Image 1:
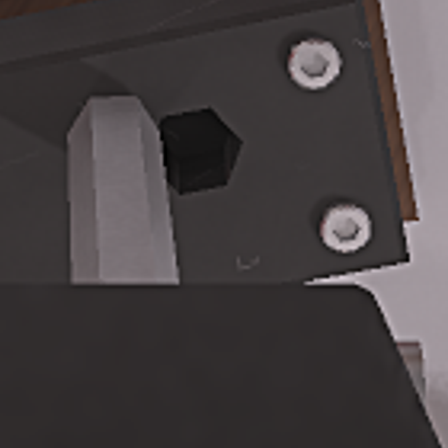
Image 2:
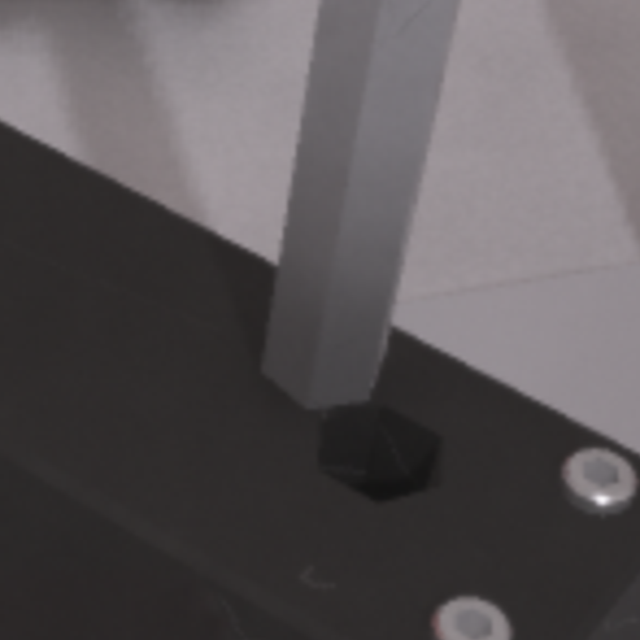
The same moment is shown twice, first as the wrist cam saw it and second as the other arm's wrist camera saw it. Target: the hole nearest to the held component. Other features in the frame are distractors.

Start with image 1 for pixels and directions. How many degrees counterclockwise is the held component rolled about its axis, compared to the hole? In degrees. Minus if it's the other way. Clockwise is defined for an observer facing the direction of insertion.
-12
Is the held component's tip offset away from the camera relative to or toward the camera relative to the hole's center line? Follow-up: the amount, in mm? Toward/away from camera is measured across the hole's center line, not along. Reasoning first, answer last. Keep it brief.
Image 1: leading end at (113, 130), hole at (194, 151)
Image 2: leading end at (322, 367), hole at (379, 452)
Let g be the gap along the axis, d the offset away from image 1's camera, and s the offset to the right in image 1
s ≈ -7.6 mm
In image 1 it looks -2.3 mm out along the axis: 0.34 g + 0.94 d + 0.06 s = -2.3
In image 2 it looks 4.7 mm out along the axis: 0.71 g - 0.59 d - 0.39 s = 4.7
Solving: g = 0.6 mm, d = -2.2 mm
Final answer: toward, 2.2 mm
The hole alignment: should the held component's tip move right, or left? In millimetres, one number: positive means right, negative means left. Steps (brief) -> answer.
Leading end at (113, 130), hole at (194, 151)
Gap along the axis ≈ 0.6 mm
Pushed straight in, it lands at (113, 128)
Its miss has a component of 81.1 px left
Scale that way ≈ 10.68 px/mm
Offset = 81.1 / 10.68 = 7.6 mm
Final answer: 7.6
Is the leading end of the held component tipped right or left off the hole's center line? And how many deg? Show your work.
Leading end at (113, 130)
20 mm back along its center line: (121, 231)
If it were straight, that would be at (108, 209)
The difference has a component of 12.9 px right
At about 11.92 px/mm, that's 12.9 / 11.92 = 1.1 mm
Its rear end leans asin(1.1 / 20) = 3° that way, so its leading end points left
Final answer: left, 3°
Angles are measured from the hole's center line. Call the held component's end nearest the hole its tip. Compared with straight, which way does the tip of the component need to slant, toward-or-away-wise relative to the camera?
Away from the camera
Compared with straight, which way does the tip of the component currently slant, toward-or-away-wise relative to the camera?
Toward the camera
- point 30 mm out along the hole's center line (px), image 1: (200, 279)
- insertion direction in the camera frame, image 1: [0.00, -0.34, 0.94]
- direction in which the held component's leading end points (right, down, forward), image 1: [-0.05, -0.43, 0.90]
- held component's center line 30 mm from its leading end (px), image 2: (383, 40)
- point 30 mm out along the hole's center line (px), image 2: (467, 92)
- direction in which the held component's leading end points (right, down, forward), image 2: [0.00, 0.61, 0.79]
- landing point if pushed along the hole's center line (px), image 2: (320, 373)
